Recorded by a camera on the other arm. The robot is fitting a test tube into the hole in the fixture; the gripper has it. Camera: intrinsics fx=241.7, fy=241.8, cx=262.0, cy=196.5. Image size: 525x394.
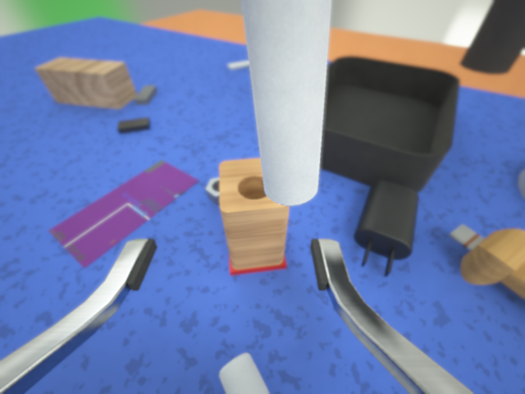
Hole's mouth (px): (254, 186)
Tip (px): (290, 189)
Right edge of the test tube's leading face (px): (314, 187)
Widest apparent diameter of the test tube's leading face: 48 px
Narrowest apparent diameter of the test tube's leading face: 31 px
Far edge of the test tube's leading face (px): (289, 174)
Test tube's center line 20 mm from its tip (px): (289, 123)
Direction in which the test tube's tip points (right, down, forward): [0.10, 0.74, 0.67]
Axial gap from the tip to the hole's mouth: 30.4 mm
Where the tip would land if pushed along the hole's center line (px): (284, 246)
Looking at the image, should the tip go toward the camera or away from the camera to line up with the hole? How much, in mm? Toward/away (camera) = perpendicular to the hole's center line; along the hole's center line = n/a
32.2 mm away
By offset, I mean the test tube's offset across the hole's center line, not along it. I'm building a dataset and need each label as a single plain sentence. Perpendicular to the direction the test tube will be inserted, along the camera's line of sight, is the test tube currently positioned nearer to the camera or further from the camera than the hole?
It is positioned nearer to the camera.
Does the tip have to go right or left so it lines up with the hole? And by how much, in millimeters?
12.9 mm left
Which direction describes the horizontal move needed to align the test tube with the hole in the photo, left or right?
Left
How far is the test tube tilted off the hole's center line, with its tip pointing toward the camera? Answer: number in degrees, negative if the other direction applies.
4.0
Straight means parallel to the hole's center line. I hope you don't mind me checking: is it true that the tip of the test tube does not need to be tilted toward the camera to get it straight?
Yes
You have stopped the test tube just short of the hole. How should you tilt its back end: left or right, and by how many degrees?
Right, 5.4°
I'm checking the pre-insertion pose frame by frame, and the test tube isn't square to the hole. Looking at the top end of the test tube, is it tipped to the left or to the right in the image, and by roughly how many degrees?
To the left, about 5.4°
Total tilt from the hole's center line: 6.8°
